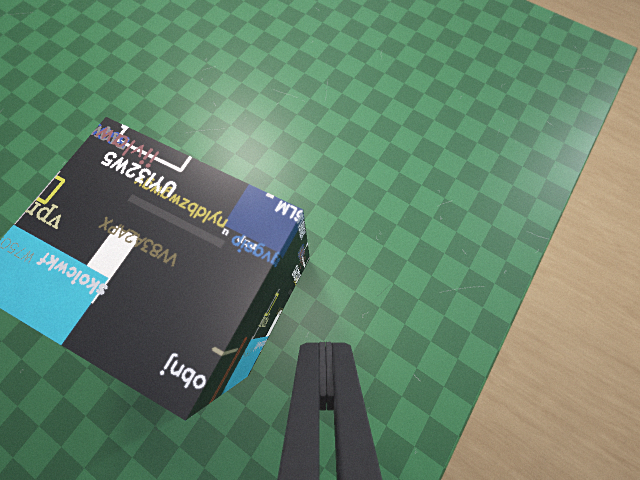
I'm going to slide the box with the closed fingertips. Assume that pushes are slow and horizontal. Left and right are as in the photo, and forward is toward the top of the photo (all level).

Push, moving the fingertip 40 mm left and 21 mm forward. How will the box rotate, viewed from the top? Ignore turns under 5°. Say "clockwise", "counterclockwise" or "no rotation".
no rotation
